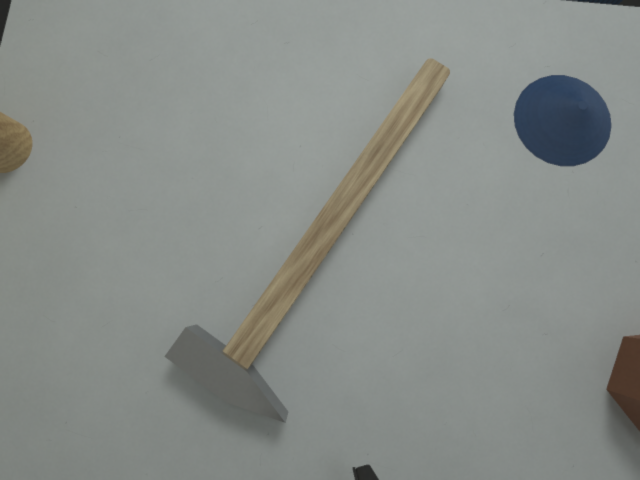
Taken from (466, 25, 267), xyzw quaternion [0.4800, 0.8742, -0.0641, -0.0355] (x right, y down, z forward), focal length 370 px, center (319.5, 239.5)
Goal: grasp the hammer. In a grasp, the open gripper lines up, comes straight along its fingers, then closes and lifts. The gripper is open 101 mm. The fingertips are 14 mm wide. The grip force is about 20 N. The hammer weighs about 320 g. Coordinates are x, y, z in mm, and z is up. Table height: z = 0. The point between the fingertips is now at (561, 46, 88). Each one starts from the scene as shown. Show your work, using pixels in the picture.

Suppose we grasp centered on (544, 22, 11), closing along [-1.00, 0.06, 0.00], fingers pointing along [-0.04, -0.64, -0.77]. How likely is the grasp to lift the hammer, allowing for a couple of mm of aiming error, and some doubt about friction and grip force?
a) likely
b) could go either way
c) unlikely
Open fingertips: (204, 461) and (297, 330)
Their height above the table: 11 mm
Way in: clear.
The fingers overlap it by 20 mm from their tips.
Width at the pads: 18 mm
Once gripped, the pads press on it about 15° from head-on.
Weight: about 320 g
Center of mass: (243, 341)
The pads can hold that.
Answer: a

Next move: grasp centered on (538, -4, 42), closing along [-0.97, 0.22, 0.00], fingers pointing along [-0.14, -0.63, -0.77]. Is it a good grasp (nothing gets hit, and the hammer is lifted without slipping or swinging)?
Open fingertips: (145, 438) and (274, 311)
Their height above the table: 42 mm
Way in: clear.
Between the pads: nothing. They close 20 mm short of it.
Answer: No.

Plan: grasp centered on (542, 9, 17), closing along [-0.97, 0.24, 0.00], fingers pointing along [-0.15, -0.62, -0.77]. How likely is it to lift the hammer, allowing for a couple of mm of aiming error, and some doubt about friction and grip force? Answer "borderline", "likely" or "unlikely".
Open fingertips: (176, 441) and (292, 327)
Their height above the table: 17 mm
Way in: clear.
The fingers overlap it by 12 mm from their tips.
Width at the pads: 23 mm
Once gripped, the pads press on it about 5° from head-on.
Weight: about 320 g
Center of mass: (243, 341)
The pads can hold that.
Answer: likely

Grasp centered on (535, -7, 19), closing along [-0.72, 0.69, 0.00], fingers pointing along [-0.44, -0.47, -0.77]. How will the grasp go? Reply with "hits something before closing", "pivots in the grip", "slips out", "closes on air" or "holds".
Open fingertips: (144, 379) and (297, 340)
Their height above the table: 19 mm
Way in: clear.
The fingers overlap it by 10 mm from their tips.
They meet a corner or a slope.
That's too steep for friction to hold.
Answer: slips out
